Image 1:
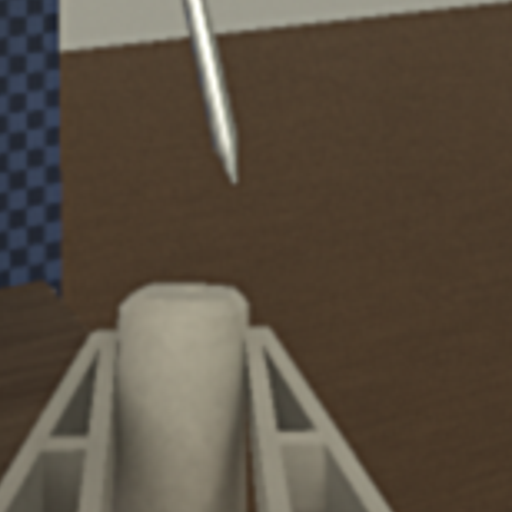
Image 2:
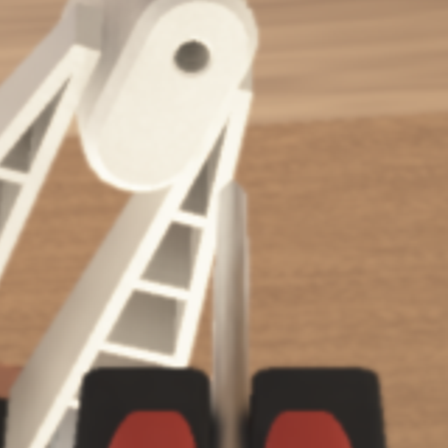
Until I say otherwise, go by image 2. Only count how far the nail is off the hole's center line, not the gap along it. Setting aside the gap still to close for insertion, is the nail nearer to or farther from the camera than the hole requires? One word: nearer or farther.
farther

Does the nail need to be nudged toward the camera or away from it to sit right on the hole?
Toward it

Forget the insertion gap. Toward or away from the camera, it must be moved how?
Toward the camera

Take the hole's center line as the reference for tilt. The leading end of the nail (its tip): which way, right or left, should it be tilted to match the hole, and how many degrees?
Left, 7°

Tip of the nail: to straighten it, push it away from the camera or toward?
Toward

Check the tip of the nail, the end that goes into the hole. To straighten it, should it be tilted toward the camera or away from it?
Toward the camera

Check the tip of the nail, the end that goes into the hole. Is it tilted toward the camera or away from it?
Away from it
